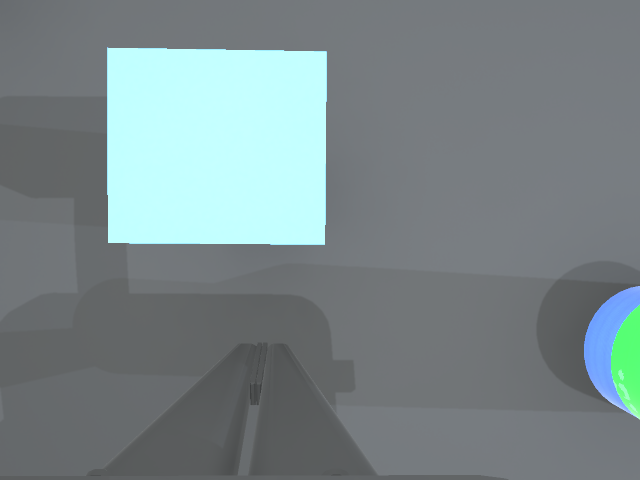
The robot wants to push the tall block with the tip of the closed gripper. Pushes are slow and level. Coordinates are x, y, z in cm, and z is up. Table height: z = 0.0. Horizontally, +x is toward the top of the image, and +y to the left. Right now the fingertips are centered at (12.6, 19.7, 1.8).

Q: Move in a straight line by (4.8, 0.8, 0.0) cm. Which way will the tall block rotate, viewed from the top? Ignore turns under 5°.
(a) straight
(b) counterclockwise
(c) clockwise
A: c
